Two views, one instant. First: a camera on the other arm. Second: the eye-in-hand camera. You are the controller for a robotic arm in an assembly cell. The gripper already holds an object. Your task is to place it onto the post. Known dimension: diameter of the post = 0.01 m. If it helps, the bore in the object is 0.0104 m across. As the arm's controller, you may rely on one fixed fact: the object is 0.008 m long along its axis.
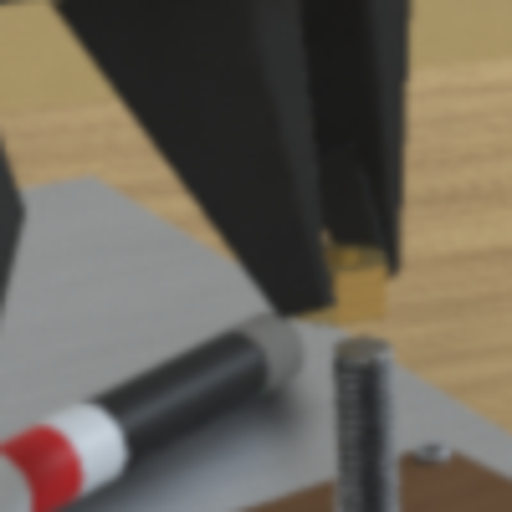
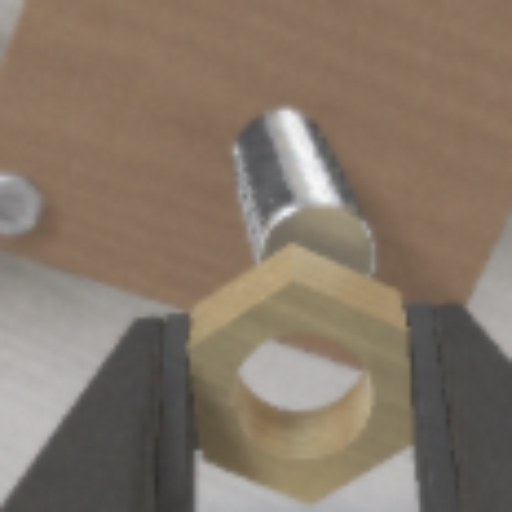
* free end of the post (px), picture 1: (362, 347)
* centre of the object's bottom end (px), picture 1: (332, 311)
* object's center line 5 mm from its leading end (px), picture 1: (333, 279)
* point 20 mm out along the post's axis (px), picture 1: (357, 223)
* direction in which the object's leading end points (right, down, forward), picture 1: [-0.03, 0.97, 0.22]
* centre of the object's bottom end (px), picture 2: (300, 351)
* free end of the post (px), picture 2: (317, 258)
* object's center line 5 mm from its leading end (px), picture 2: (301, 378)
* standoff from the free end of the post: 4 mm
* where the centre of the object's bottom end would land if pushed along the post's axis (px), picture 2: (294, 330)
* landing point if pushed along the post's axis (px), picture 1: (333, 336)
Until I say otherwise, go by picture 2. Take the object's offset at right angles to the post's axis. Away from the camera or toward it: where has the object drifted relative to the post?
Away from it
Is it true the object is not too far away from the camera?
No
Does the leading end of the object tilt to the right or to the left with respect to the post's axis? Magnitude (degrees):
right, 5°
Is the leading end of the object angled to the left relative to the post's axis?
no
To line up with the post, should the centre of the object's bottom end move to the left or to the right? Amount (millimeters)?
right, 3 mm
